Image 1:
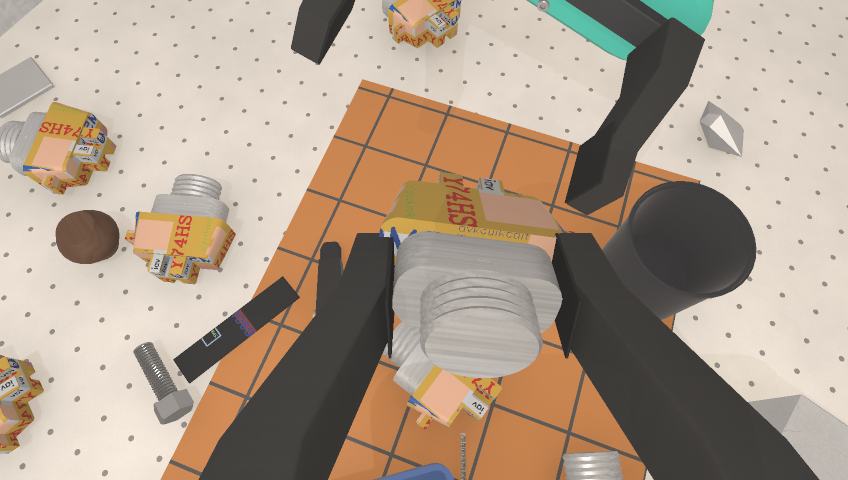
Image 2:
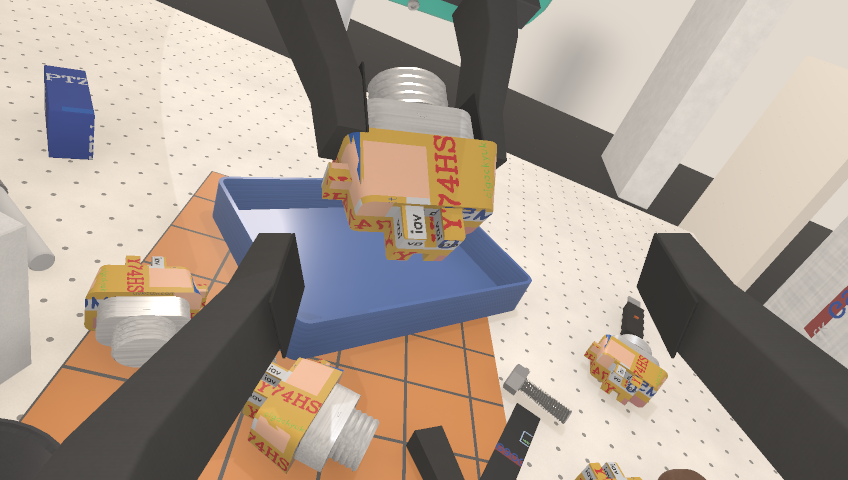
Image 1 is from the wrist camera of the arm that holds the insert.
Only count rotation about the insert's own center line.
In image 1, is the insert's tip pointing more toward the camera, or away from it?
away
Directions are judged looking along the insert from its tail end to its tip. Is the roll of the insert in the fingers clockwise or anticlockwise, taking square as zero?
clockwise
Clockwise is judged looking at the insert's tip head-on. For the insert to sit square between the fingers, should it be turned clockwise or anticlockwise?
clockwise
